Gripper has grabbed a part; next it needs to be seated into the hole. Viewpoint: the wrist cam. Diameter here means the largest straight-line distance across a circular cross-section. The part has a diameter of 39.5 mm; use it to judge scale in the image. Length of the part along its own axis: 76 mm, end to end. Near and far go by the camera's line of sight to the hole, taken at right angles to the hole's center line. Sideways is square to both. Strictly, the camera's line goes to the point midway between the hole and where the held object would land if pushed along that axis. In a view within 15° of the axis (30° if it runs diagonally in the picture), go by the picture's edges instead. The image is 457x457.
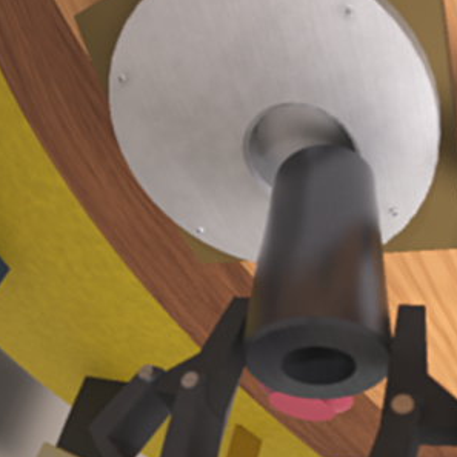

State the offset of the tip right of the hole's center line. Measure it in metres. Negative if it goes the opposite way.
0.0137
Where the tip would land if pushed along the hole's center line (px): (328, 181)
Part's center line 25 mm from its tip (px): (322, 233)

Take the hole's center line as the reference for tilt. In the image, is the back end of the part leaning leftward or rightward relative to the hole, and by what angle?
Rightward, 10°

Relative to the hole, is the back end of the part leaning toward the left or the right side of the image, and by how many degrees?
Toward the right side, 10 degrees
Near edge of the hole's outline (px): (320, 113)
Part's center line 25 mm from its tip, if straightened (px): (307, 234)
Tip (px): (325, 189)
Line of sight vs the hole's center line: 37°

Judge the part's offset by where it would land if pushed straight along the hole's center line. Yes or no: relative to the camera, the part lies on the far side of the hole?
Yes

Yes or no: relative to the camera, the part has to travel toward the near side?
Yes
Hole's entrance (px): (300, 159)

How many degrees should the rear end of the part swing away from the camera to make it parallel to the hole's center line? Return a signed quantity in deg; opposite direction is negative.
6
